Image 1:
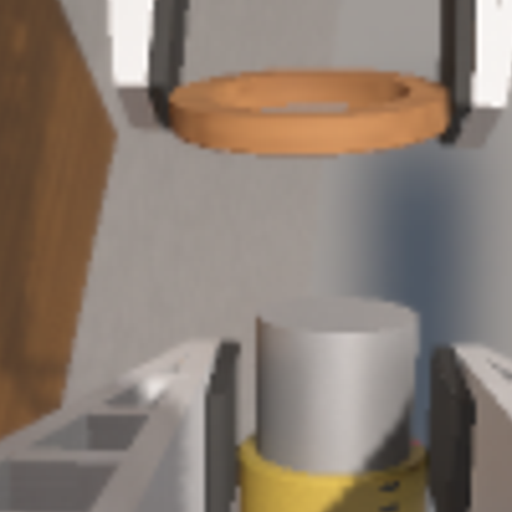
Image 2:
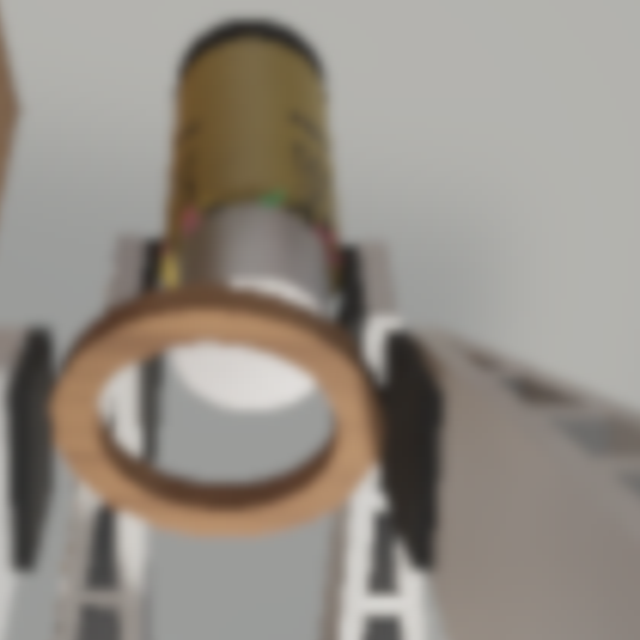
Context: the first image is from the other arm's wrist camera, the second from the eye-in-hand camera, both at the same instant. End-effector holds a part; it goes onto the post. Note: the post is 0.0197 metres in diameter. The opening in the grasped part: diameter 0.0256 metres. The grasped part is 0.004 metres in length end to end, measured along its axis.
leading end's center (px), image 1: [309, 124]
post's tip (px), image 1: [336, 313]
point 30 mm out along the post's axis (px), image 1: [343, 66]
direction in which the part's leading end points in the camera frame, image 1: [0.02, 0.94, 0.35]
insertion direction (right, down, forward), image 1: [-0.02, 0.97, 0.22]
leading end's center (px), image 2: [218, 403]
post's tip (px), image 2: [252, 346]
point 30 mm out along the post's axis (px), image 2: [252, 513]
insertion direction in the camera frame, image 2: [0.02, -0.57, 0.82]
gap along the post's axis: 2.2 cm
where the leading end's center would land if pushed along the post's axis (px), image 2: [221, 286]
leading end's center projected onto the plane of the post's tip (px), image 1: [305, 298]
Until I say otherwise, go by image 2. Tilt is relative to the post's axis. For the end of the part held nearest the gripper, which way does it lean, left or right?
left
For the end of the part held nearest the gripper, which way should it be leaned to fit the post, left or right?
right
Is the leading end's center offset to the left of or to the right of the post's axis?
left
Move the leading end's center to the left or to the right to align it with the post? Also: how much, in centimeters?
0.4 cm right
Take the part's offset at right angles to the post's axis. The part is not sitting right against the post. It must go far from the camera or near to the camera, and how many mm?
Far from the camera, by 9 mm.
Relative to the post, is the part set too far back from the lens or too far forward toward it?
Too far forward toward the lens, 9 mm.
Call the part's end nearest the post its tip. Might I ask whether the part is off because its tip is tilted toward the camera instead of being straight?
Yes
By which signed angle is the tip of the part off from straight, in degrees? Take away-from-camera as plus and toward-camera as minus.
-7.6°
